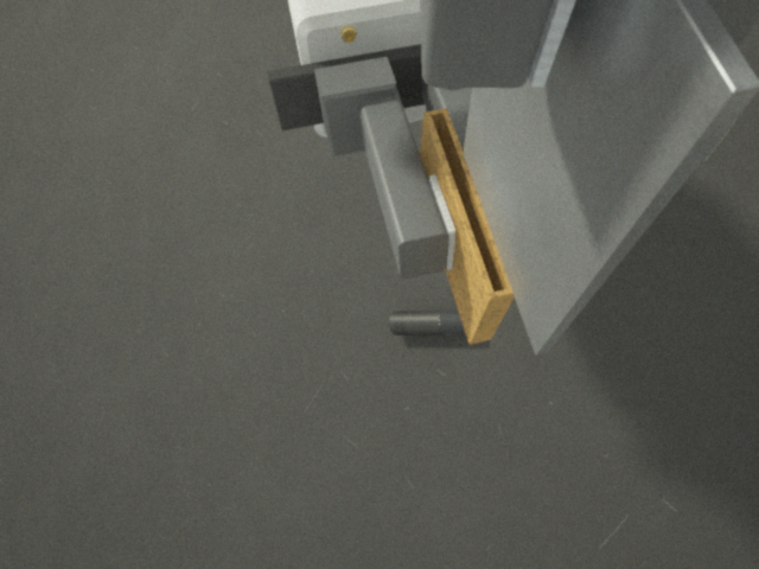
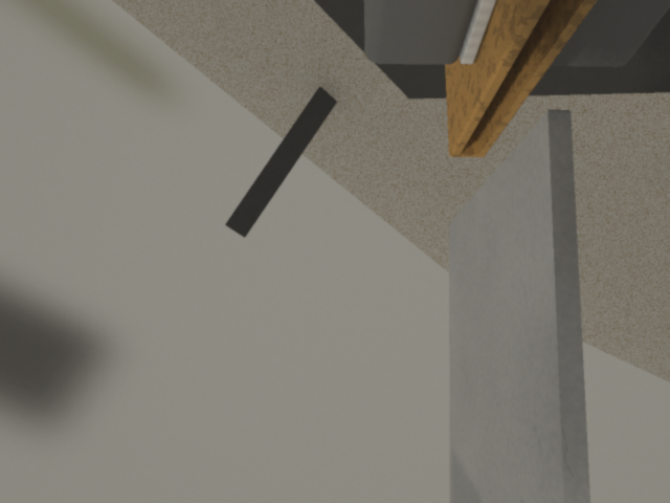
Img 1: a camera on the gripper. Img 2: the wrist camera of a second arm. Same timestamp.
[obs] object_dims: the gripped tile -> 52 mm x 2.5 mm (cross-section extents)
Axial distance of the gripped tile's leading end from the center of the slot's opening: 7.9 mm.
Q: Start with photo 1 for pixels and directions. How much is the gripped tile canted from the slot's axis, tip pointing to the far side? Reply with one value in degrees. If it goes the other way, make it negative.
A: 1
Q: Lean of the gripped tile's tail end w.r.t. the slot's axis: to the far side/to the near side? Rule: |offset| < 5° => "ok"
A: ok
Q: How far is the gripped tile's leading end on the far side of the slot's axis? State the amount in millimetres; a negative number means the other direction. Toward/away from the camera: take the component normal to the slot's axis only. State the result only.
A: -15
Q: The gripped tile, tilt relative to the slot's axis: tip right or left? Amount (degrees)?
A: Right, 2°
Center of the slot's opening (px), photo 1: (466, 195)
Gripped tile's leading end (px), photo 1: (501, 245)
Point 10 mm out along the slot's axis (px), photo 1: (471, 172)
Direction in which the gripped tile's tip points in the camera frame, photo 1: [0.05, 0.38, 0.92]
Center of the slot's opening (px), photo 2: (518, 76)
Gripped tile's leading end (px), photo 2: (490, 184)
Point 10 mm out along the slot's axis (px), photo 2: (524, 151)
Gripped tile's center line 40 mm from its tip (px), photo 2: (495, 447)
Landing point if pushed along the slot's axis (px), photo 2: (487, 137)
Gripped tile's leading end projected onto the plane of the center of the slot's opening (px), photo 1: (495, 260)
